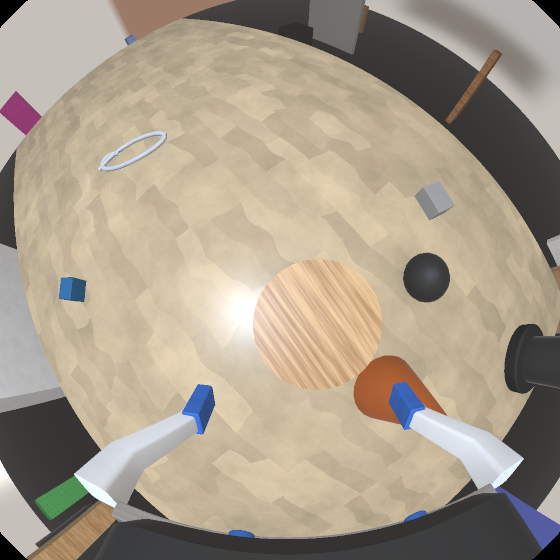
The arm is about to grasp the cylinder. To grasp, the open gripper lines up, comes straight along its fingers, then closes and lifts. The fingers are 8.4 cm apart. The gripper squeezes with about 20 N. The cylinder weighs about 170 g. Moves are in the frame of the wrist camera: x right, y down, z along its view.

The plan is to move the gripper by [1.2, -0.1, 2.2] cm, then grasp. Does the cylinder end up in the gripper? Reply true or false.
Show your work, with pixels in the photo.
Open fingertips: [245, 377] and [393, 373]
Their height above the table: 7.1 cm
Way in: clear.
The fingers overlap it by 0.6 cm from their tips.
They meet a corner or a slope.
That's too steep for friction to hold.
Answer: false
